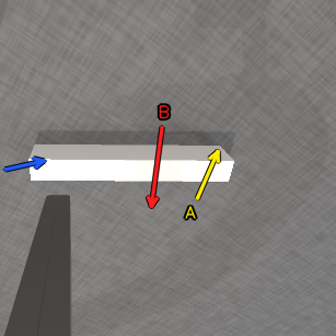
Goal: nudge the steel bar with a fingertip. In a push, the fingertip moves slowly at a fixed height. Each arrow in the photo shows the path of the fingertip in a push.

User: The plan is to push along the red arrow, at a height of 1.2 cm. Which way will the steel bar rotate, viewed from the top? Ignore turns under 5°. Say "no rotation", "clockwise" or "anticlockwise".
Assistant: clockwise
